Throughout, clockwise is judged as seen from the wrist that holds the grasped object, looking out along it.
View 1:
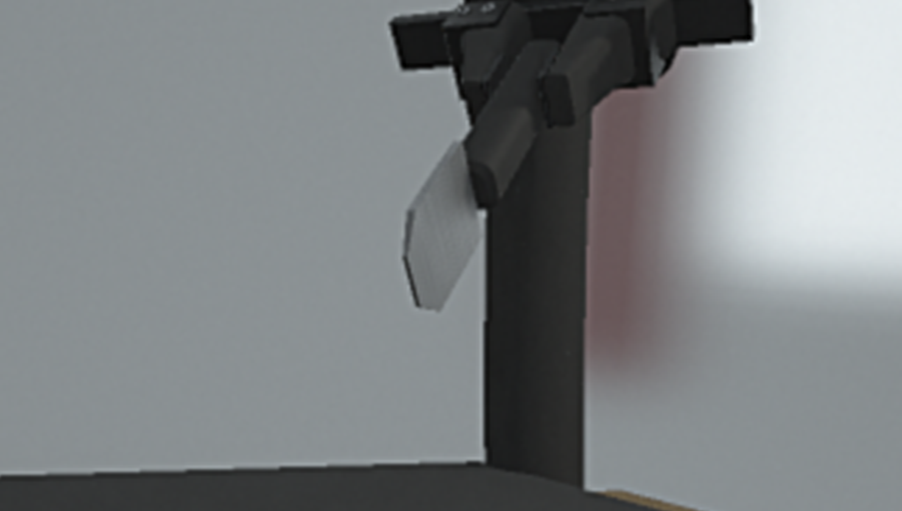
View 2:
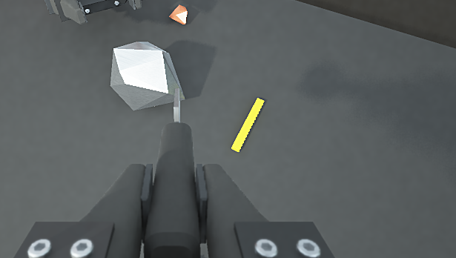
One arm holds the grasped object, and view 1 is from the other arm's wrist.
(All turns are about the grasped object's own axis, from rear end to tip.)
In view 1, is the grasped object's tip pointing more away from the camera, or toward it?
toward
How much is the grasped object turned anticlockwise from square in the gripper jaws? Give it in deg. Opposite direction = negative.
1.9
